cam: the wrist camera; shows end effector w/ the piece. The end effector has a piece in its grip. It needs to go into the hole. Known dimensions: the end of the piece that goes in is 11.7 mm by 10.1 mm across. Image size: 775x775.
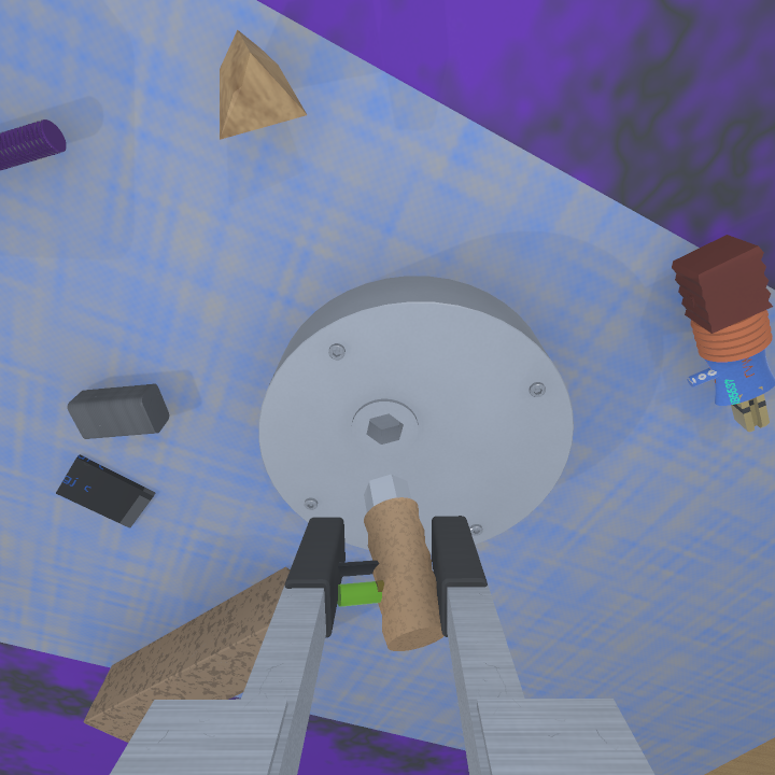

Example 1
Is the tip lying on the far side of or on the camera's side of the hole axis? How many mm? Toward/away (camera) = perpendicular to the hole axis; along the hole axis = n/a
2 mm to the camera's side

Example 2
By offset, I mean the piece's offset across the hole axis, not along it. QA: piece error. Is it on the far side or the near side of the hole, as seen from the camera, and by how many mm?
Near side, 2 mm

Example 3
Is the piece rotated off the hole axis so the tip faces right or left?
left

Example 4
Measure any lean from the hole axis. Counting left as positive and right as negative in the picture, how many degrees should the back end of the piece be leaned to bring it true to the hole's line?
12°

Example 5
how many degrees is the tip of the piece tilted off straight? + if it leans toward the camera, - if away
+17°

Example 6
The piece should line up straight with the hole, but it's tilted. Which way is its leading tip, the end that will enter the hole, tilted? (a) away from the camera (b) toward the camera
b

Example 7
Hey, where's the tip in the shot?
(385, 486)

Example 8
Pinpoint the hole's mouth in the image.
(384, 429)

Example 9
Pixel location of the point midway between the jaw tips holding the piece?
(388, 539)

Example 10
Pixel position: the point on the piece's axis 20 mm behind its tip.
(401, 562)

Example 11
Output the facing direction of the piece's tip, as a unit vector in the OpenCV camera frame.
[-0.19, -0.72, 0.66]

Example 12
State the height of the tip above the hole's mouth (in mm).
28

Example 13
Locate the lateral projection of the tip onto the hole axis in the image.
(383, 492)

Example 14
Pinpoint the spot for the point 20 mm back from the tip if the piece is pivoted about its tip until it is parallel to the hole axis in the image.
(383, 549)

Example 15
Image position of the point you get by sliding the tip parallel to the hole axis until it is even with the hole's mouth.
(386, 423)
